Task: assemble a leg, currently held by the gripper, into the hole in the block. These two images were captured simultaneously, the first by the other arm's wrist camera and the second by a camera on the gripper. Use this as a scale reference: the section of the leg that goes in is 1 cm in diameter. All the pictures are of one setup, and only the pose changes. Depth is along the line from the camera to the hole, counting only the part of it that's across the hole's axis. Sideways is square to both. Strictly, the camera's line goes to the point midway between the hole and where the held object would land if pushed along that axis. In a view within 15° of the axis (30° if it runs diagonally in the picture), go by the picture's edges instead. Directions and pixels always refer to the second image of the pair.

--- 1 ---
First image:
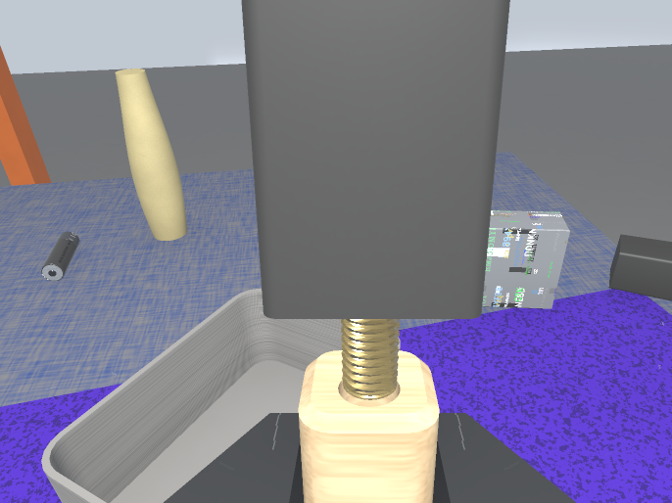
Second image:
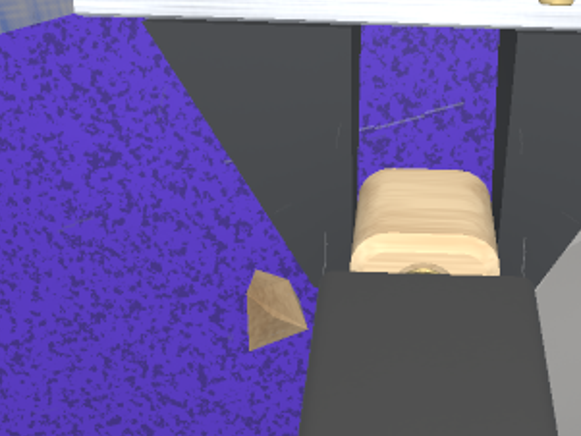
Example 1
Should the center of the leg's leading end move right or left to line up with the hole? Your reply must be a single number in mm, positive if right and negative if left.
0.1
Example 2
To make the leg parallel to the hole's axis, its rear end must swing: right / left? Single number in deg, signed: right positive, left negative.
0

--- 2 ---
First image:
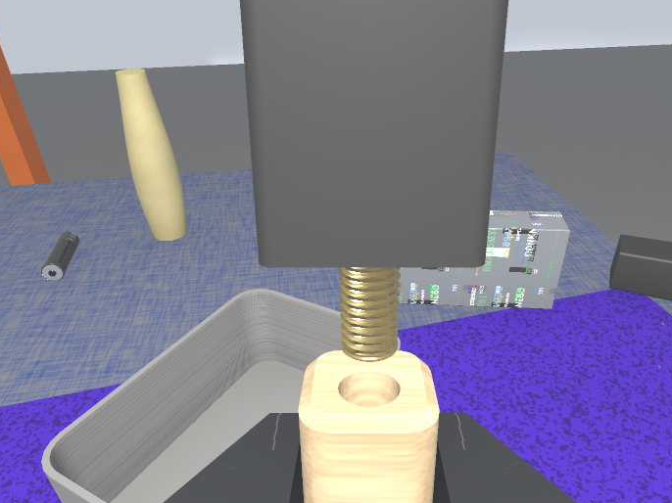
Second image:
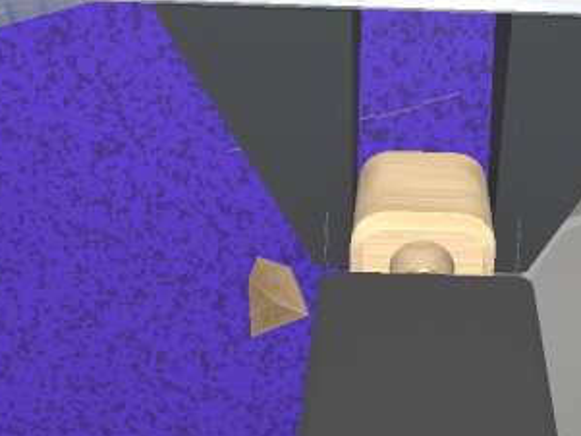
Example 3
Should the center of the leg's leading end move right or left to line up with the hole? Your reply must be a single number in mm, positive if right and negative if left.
0.0
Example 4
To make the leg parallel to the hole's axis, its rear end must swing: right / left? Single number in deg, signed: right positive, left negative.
0

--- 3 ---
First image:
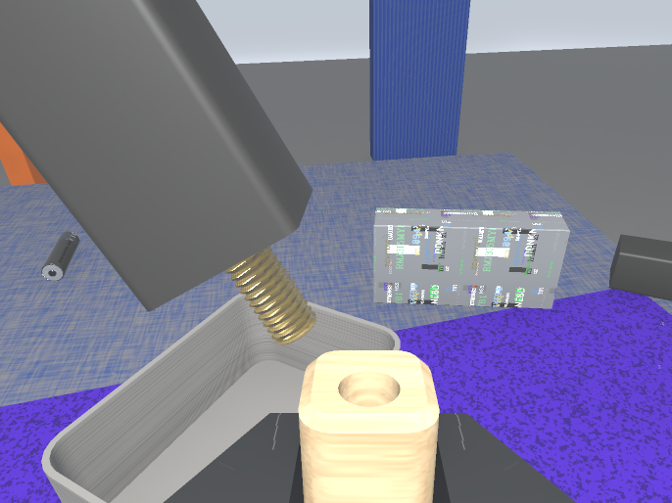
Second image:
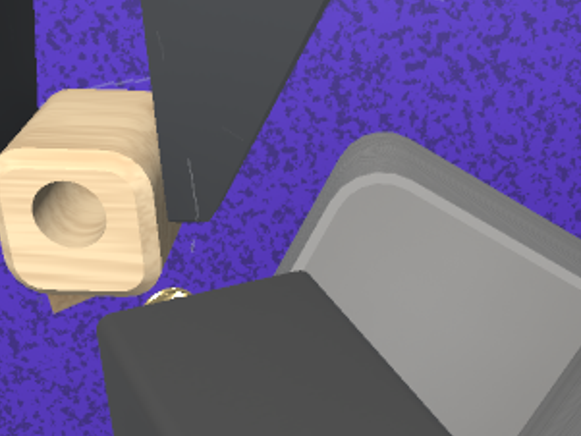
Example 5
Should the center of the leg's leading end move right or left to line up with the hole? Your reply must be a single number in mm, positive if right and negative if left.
-19.7
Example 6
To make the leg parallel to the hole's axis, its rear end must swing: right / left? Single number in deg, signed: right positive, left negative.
-25
